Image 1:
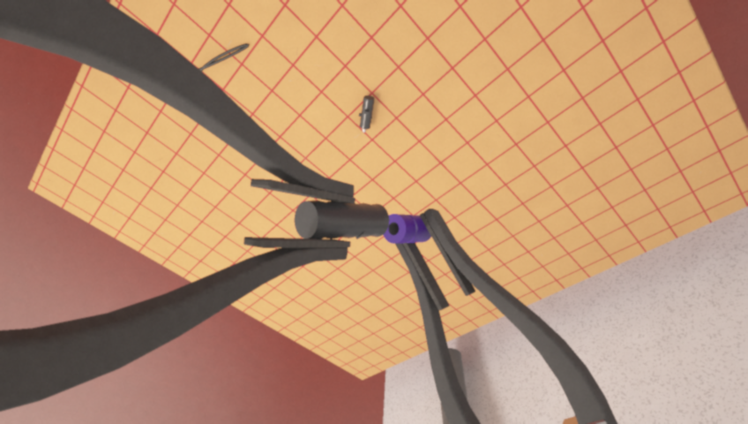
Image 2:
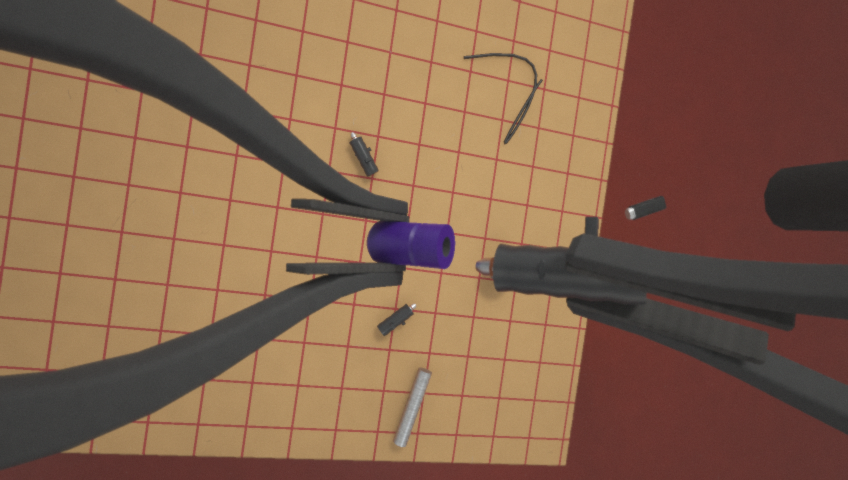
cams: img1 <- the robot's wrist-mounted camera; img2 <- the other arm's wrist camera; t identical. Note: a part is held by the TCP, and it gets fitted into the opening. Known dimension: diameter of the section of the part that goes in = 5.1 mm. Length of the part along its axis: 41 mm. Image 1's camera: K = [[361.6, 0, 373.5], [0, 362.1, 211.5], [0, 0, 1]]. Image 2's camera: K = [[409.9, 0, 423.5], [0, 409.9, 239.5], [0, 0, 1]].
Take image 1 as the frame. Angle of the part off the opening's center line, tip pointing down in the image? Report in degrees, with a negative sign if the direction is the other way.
-0.9

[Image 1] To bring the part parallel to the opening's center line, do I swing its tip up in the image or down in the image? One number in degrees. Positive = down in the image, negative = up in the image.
0.9

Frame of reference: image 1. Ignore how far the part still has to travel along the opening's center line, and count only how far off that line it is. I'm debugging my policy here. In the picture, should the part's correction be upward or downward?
Downward

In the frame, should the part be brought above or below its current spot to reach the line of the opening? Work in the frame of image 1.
Below

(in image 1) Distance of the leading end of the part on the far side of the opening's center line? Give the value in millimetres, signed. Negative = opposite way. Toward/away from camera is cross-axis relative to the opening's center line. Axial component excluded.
-3.4

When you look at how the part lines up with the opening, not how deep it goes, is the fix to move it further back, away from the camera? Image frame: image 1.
Yes

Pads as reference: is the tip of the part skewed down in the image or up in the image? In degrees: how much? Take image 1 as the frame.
4.1° up

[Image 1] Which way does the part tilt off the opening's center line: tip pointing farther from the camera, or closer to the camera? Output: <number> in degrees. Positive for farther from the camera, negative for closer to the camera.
-1.1
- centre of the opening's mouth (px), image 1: (393, 228)
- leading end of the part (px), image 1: (386, 220)
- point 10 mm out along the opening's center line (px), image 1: (379, 228)
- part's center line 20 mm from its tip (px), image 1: (352, 220)
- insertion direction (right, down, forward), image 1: [0.64, 0.04, 0.77]
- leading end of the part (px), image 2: (477, 266)
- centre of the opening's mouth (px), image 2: (446, 246)
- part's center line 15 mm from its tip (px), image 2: (532, 269)
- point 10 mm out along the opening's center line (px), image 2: (479, 249)
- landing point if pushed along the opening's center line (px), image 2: (446, 263)
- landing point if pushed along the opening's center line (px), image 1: (400, 220)
